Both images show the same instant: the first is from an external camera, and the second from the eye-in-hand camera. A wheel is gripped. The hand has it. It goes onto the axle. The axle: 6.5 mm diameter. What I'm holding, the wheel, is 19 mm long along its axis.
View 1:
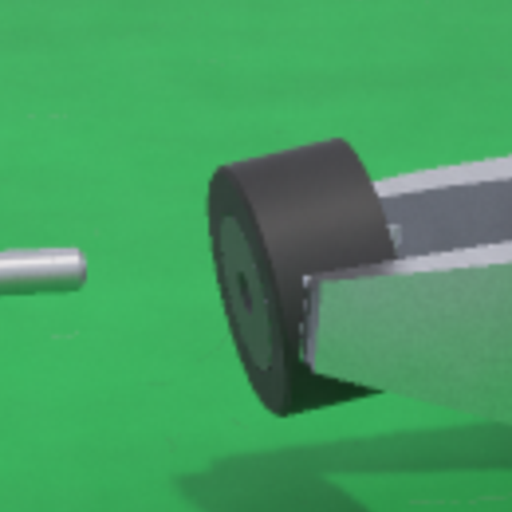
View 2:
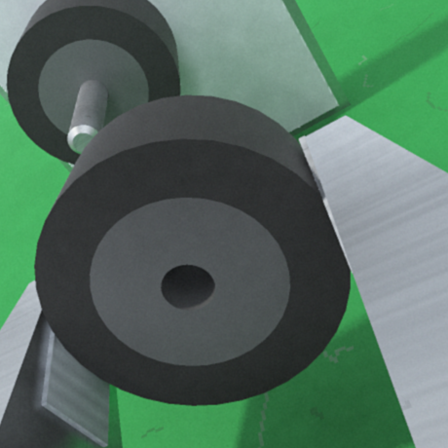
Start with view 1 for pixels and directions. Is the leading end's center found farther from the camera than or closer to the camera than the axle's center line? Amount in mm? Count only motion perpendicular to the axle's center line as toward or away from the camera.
Farther, 19 mm
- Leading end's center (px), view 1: (245, 292)
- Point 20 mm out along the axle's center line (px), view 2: (71, 202)
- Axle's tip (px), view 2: (83, 142)
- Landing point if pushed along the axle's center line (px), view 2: (184, 132)
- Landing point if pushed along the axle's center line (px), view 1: (62, 303)
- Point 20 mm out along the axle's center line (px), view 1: (221, 261)
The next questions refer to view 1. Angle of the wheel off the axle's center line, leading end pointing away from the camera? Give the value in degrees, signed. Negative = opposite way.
1
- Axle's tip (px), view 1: (83, 269)
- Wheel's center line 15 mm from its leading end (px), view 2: (188, 272)
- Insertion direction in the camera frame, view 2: [0.03, -0.59, 0.81]
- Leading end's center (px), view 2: (191, 219)
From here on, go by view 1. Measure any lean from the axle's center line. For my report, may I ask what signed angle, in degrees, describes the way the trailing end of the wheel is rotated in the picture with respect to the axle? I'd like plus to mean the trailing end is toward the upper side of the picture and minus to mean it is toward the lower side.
+10°
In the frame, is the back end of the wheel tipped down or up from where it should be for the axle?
up
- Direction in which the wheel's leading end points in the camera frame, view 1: [-0.97, 0.24, -0.04]
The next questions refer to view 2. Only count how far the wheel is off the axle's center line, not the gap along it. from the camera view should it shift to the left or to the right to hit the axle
to the left
